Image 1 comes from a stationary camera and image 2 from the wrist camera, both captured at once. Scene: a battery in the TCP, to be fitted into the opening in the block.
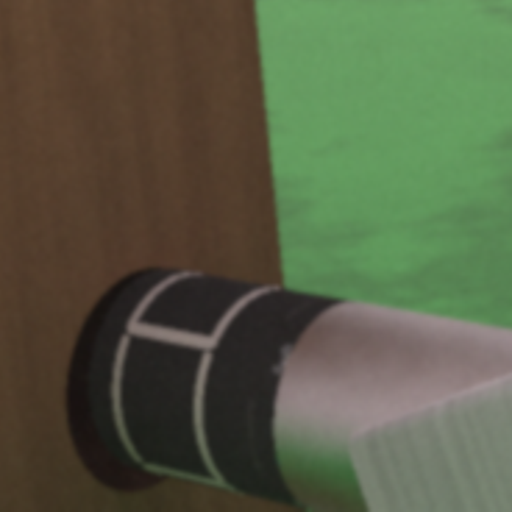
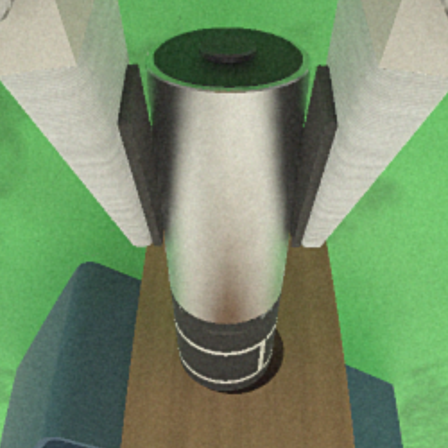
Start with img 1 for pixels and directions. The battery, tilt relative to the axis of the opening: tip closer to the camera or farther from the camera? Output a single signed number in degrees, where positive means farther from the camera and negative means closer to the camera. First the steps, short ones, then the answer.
Tip at (156, 367)
20 mm back along its center line: (301, 398)
If it were straight, that would be at (301, 397)
The difference has a component of 0.0 px farther from the camera
At about 6.28 px/mm, that's 0.0 / 6.28 = 0.0 mm
Its rear end leans asin(0.0 / 20) = 0° that way
Answer: 0
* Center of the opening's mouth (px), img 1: (144, 379)
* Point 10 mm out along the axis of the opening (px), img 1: (215, 394)
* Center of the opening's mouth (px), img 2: (233, 348)
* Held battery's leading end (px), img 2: (225, 350)
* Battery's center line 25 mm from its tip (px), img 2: (226, 279)
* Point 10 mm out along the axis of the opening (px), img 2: (233, 323)
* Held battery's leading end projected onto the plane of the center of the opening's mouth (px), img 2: (225, 351)
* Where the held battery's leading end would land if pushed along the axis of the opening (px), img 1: (155, 367)
